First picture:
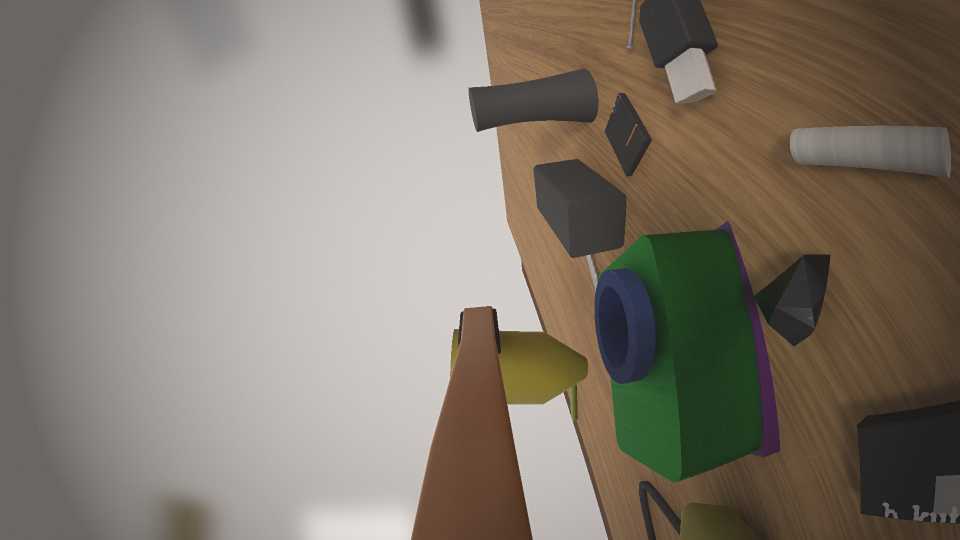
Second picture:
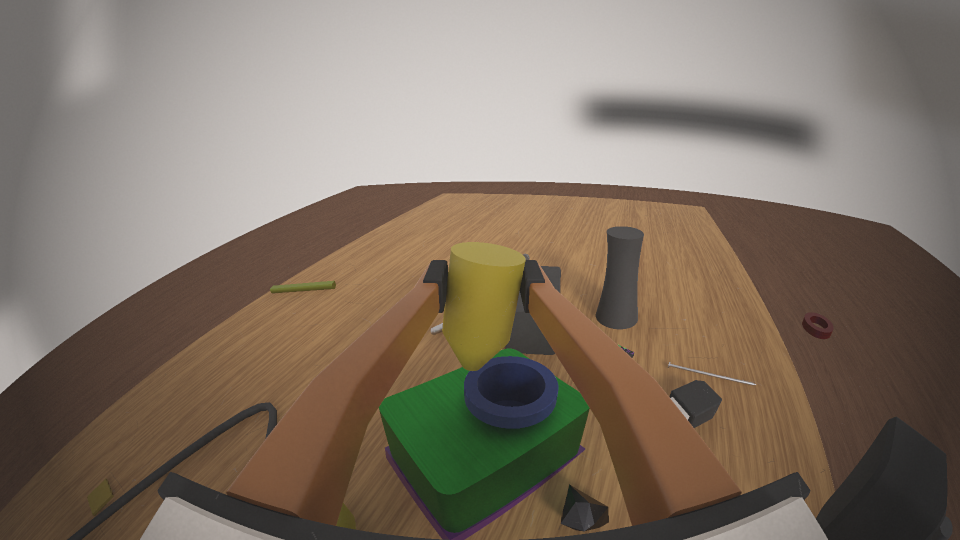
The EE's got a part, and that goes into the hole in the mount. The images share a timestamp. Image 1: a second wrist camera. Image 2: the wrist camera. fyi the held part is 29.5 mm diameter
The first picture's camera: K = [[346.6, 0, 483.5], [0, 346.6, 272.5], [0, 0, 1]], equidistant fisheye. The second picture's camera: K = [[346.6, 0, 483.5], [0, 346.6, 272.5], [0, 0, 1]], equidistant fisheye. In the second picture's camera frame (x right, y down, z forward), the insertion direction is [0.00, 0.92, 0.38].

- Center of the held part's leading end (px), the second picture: (471, 365)
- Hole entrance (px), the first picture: (612, 327)
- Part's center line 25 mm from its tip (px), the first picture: (524, 368)
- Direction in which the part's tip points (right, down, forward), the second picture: [-0.14, 0.93, 0.34]
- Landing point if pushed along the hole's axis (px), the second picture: (471, 381)
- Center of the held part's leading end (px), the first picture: (584, 367)
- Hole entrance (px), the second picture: (511, 383)
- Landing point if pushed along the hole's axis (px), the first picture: (607, 364)
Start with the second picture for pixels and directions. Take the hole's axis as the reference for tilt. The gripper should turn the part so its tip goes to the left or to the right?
So the tip goes to the right.
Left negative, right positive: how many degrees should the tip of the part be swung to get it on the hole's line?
8°
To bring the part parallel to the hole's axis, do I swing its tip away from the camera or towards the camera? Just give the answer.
Away
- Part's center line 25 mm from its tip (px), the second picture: (478, 317)
